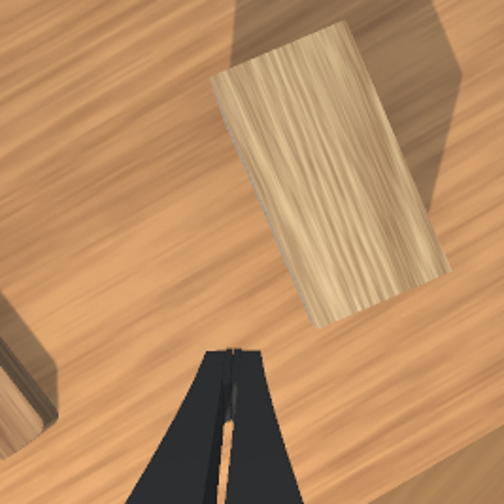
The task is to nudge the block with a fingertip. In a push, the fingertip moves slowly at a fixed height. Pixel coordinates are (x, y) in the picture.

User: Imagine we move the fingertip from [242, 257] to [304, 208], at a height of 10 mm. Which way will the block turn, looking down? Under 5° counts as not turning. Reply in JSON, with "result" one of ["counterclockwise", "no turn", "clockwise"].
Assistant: {"result": "no turn"}
